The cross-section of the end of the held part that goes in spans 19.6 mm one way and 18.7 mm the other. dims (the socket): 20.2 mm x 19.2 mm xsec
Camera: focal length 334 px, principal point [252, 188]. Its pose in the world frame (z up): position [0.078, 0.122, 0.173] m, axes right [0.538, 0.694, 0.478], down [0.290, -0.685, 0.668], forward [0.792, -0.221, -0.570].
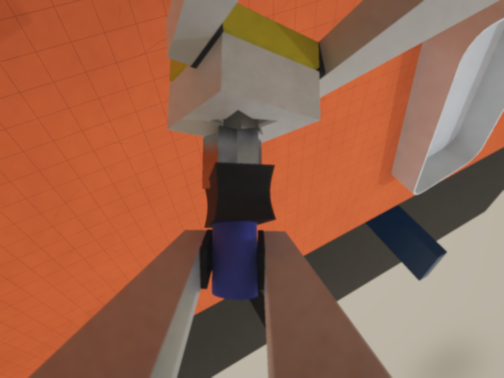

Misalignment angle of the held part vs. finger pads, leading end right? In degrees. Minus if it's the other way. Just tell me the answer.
-1

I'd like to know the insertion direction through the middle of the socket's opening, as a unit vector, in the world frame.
[-0.16, 0.65, -0.74]

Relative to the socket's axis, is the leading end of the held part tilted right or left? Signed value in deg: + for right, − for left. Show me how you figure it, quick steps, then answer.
Leading end at [234, 134]
30 mm back along its center line: [234, 228]
If it were straight, that would be at [232, 228]
The difference has a component of 1.4 px right
At about 3.25 px/mm, that's 1.4 / 3.25 = 0.4 mm
Its back end leans asin(0.4 / 30) = 1° that way, so its leading end points left
So: -1

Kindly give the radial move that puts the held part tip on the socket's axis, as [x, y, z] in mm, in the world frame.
[-2.8, 3.0, 3.2]

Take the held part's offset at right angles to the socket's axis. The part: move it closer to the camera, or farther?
Closer

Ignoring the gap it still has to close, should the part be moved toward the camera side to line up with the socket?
Yes

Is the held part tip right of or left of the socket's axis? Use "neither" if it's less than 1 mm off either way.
left

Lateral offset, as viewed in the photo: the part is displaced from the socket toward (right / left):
Left

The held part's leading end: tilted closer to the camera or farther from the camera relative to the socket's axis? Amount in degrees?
1° farther

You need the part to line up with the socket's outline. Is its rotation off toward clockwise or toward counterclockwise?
It's off toward counterclockwise.

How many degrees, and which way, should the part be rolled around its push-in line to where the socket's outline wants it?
23° clockwise.
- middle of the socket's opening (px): [240, 125]
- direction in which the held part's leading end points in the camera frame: [-0.01, -0.99, 0.17]
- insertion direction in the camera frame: [0.01, -0.99, 0.15]
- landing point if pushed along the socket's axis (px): [234, 129]
